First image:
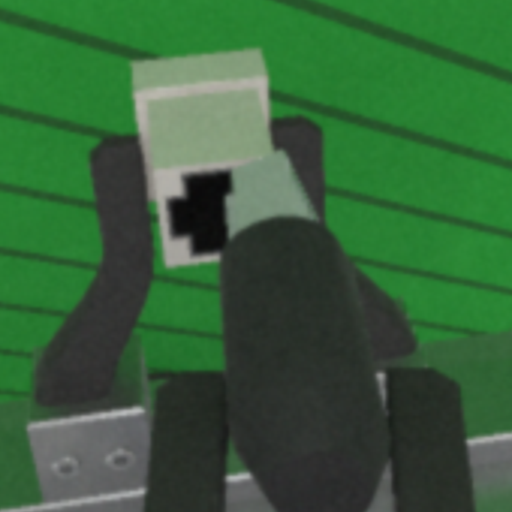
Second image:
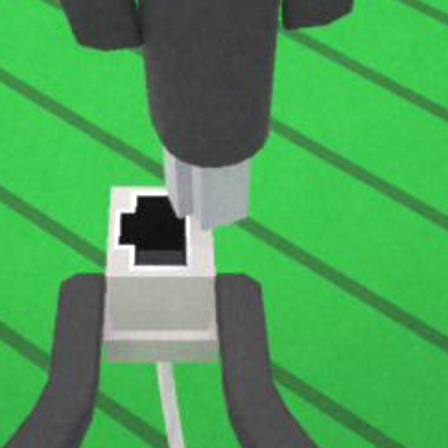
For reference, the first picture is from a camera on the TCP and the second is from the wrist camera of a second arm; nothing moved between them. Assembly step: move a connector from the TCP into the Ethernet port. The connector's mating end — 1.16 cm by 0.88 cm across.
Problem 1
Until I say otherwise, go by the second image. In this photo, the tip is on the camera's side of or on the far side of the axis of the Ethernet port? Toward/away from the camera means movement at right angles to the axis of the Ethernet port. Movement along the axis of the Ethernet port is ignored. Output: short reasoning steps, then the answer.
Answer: The second image: tip at (208,195), Ethernet port at (160,229)
The first image: tip at (275,194), Ethernet port at (218,212)
Let g be the gap along the axis, d the offset away from the second image's camera, and s the offset to the right in the second image
s ≈ 6.7 mm
In the second image it looks 4.8 mm out along the axis: 0.57 g + 0.82 d - 0.05 s = 4.8
In the first image it looks -1.0 mm out along the axis: 0.61 g - 0.78 d + 0.1 s = -1.0
Solving: g = 2.8 mm, d = 4.3 mm
Answer: Far side
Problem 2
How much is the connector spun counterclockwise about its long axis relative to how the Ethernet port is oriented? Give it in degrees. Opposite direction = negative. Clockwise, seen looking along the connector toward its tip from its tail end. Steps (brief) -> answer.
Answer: Across its tip, its midline runs from (179,204) to (237,185)
Matched to the Ethernet port, that would run from (177,196) to (239,193)
So it's rolled about 20° counterclockwise
Answer: 20
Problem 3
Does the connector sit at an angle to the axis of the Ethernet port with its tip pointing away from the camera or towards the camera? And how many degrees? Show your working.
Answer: Tip at (208,195)
30 mm back along its center line: (206,24)
If it were straight, that would be at (223,26)
The difference has a component of 2.4 px away from the camera
At about 5.68 px/mm, that's 2.4 / 5.68 = 0.4 mm
Its tail end leans asin(0.4 / 30) = 1° that way, so its tip points towards the camera
Answer: 1° towards
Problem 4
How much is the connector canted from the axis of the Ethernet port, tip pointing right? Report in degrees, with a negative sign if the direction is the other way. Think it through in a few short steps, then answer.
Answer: Tip at (208,195)
30 mm back along its center line: (206,24)
If it were straight, that would be at (223,26)
The difference has a component of 16.7 px left
At about 9.13 px/mm, that's 16.7 / 9.13 = 1.8 mm
Its tail end leans asin(1.8 / 30) = 3° that way, so its tip points right
Answer: 3
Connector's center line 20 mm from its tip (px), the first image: (292,304)
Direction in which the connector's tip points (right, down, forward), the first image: [-0.10, -0.55, 0.83]
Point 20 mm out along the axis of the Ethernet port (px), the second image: (160,132)
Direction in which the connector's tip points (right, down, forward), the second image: [0.06, 0.68, 0.73]
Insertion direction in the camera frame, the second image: [0.00, 0.67, 0.74]
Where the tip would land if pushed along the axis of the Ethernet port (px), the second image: (207,206)
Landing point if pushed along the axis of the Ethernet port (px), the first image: (272,180)
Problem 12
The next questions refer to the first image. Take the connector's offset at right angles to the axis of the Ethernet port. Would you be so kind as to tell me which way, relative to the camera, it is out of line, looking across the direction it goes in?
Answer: Toward the camera
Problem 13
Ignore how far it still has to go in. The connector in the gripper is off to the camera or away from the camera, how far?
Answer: To the camera, 3.2 mm.
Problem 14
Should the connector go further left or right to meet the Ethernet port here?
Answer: left
